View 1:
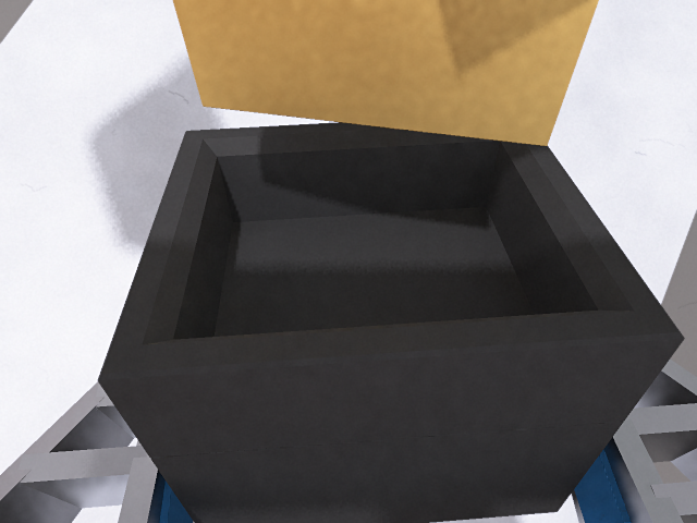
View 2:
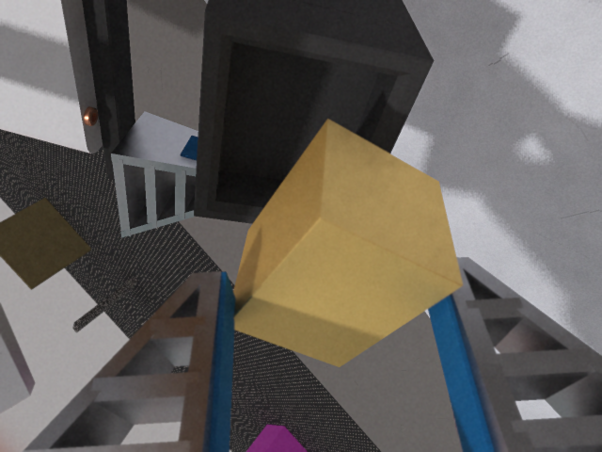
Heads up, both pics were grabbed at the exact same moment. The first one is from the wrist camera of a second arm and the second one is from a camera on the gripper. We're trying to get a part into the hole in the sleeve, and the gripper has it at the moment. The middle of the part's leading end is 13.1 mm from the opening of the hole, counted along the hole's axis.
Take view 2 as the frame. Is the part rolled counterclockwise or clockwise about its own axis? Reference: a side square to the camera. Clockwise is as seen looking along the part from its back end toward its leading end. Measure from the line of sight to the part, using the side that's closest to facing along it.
Clockwise

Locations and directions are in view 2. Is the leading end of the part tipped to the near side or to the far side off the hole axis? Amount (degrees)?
Far side, 2°

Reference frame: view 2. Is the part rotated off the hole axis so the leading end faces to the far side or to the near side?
Far side

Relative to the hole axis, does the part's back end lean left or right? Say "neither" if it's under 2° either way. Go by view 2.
Left

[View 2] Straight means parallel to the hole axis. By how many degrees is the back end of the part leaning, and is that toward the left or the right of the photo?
6°, toward the left.

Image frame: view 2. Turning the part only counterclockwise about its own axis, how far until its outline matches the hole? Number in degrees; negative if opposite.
17

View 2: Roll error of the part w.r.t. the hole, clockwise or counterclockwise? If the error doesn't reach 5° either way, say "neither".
Clockwise

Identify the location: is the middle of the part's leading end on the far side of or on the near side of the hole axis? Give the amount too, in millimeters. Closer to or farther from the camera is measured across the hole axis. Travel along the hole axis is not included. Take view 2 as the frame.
Far side, 5 mm

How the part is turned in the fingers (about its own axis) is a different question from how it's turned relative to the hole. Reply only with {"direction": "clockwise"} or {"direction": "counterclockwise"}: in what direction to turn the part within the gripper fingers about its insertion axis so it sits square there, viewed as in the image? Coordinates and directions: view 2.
{"direction": "counterclockwise"}

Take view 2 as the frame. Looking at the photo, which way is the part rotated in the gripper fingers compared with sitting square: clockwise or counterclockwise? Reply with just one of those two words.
clockwise
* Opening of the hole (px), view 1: [371, 206]
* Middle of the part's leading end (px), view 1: [387, 61]
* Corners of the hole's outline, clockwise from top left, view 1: [214, 144], [502, 128], [605, 297], [167, 327]
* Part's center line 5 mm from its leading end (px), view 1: [389, 14]
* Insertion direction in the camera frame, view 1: [0.02, 0.72, 0.69]
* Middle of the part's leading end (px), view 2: [335, 207]
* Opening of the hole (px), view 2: [295, 151]
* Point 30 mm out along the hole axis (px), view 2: [298, 258]
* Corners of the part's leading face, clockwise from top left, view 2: [327, 118], [438, 180], [341, 270], [248, 229]
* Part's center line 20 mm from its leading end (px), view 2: [332, 285]
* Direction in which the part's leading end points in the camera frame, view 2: [0.08, -0.71, 0.70]
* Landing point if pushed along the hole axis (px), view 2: [331, 166]
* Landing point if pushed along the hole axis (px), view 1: [384, 163]

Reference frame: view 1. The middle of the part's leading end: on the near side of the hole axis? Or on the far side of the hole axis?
Far side
